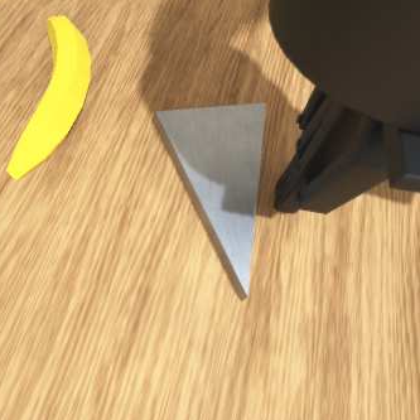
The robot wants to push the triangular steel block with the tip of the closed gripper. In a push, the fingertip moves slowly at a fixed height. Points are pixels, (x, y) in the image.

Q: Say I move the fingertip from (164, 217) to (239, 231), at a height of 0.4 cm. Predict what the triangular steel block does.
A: It slides, and turns counterclockwise by about 25° (seen from above).
